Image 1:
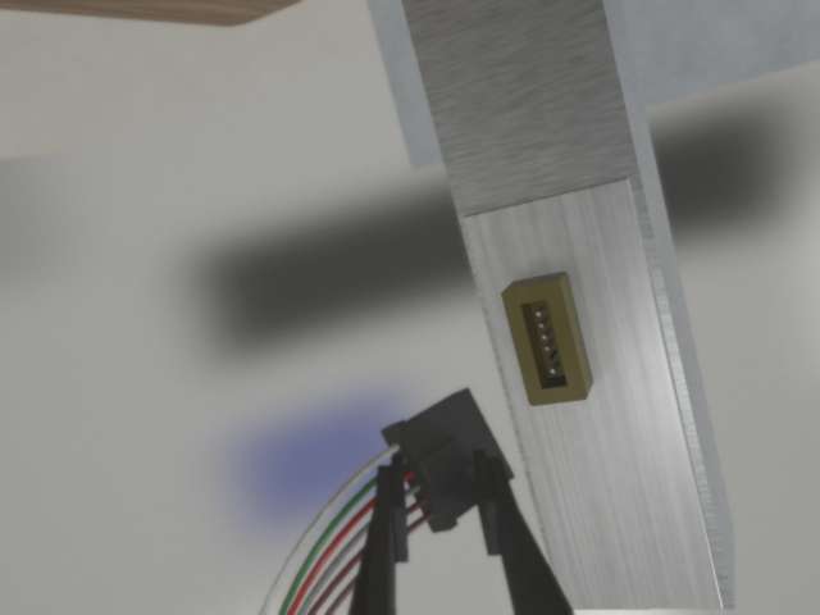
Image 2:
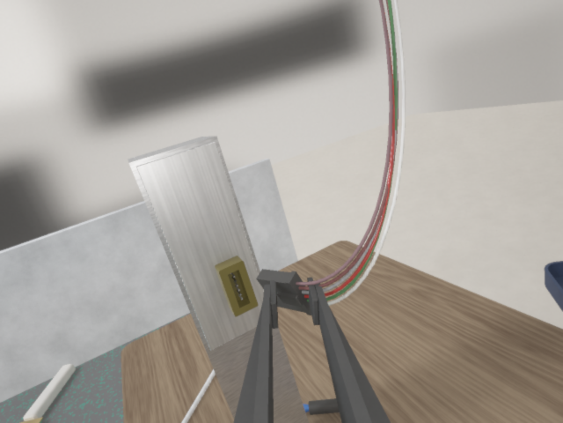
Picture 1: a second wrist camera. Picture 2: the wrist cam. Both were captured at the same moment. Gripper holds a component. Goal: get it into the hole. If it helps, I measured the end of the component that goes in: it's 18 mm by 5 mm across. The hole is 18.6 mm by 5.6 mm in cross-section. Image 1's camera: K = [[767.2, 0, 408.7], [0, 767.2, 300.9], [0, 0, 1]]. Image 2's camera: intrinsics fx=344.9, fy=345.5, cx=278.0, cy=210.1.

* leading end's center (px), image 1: (484, 433)
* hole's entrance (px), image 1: (544, 345)
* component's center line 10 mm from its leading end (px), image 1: (446, 458)
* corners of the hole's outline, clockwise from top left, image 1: (520, 304), (546, 299), (568, 385), (541, 389)
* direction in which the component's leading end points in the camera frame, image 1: [0.73, -0.33, 0.60]
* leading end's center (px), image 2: (269, 288)
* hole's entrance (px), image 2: (239, 289)
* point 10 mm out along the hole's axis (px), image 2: (246, 297)
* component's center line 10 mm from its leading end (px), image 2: (288, 291)
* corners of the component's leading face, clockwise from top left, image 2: (261, 268), (281, 296), (276, 306), (255, 278)
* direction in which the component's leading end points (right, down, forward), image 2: [-0.76, 0.02, 0.65]
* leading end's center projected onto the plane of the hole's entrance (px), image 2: (249, 268)
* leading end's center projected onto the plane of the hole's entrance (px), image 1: (517, 384)
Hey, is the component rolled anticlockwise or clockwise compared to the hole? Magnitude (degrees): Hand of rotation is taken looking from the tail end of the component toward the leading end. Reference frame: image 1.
19° anticlockwise
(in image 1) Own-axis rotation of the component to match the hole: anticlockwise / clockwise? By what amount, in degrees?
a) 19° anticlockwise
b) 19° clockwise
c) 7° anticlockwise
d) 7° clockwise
b
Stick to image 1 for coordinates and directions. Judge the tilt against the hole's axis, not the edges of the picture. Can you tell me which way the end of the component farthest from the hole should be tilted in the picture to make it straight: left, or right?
Right
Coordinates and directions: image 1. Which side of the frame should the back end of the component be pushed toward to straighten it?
Right
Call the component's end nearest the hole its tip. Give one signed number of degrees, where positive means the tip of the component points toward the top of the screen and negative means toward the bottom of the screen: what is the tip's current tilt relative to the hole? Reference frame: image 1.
8
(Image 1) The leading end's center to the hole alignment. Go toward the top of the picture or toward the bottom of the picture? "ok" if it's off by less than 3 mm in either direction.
up
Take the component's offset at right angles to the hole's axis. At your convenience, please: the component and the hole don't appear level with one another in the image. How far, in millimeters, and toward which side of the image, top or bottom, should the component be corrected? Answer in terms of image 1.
Toward the top, 10 mm
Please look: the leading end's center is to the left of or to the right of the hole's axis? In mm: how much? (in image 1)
5 mm left
